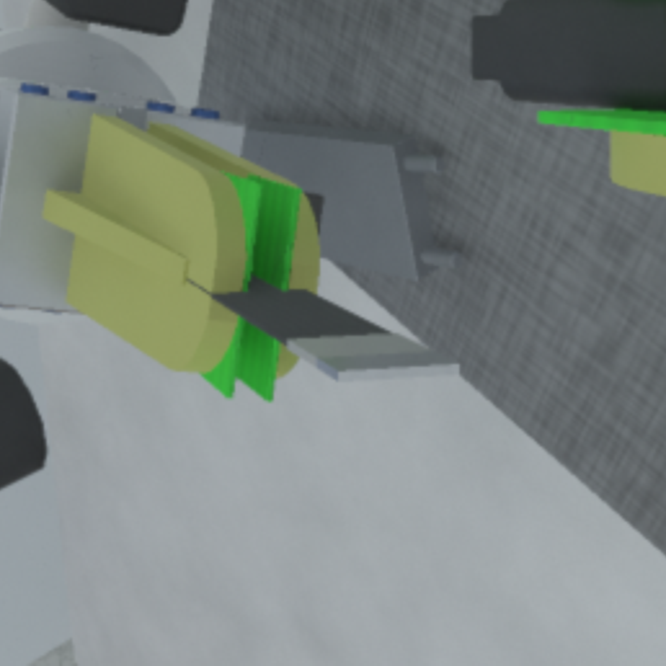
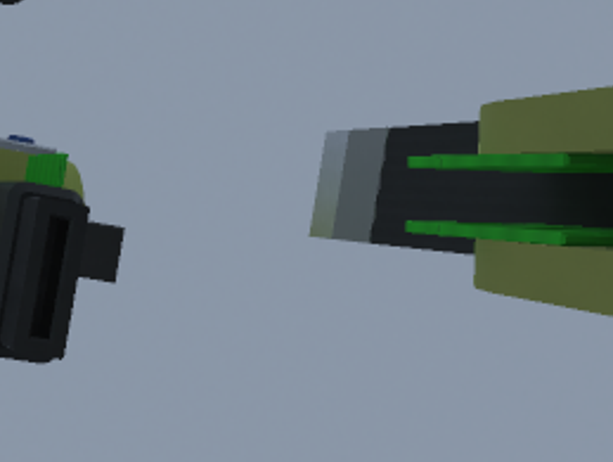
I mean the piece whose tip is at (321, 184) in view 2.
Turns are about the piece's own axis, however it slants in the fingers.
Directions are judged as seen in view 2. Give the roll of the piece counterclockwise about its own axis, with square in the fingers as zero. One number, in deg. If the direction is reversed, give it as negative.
-8
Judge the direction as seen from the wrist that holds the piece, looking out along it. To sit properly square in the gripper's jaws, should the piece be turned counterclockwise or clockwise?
counterclockwise
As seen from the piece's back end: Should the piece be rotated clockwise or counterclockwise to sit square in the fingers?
counterclockwise
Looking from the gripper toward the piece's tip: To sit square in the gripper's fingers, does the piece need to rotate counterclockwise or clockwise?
counterclockwise
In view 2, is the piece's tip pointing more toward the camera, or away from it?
away
